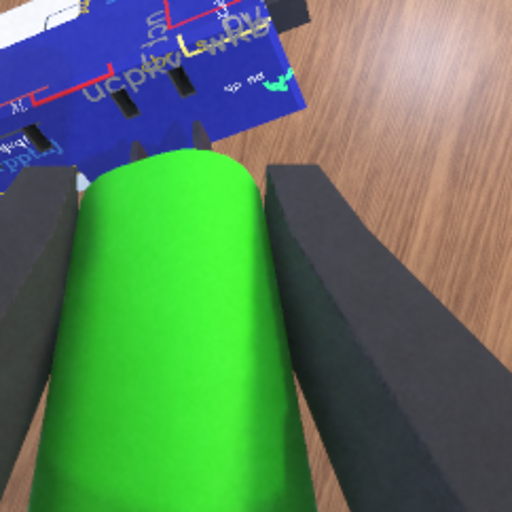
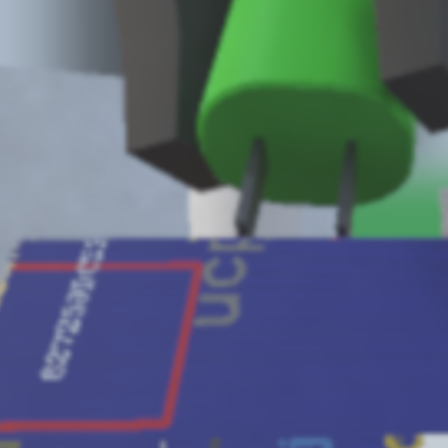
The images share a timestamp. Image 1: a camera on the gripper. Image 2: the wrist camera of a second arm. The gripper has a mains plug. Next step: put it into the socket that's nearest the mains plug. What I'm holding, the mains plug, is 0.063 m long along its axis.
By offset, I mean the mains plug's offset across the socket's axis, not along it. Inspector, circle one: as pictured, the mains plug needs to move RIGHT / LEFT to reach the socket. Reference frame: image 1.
Left
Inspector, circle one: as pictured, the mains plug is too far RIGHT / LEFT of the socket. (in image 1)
Right
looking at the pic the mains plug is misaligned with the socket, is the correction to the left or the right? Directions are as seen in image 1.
to the left
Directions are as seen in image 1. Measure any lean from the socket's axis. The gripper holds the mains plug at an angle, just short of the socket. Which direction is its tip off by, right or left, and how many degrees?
Right, 4.3 degrees
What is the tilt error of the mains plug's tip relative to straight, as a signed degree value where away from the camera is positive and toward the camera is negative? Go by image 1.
+2.4°
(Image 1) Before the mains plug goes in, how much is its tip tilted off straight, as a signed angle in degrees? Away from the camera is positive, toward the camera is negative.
+2.4°
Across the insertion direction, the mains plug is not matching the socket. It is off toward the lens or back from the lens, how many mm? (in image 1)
Back from the lens, 3.6 mm.
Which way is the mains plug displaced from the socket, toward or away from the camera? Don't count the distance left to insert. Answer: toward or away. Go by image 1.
away
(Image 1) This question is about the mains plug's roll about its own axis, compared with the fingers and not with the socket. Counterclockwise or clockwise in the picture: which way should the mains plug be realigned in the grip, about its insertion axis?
clockwise
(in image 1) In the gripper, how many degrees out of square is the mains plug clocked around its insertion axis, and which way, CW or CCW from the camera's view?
23.3° CCW
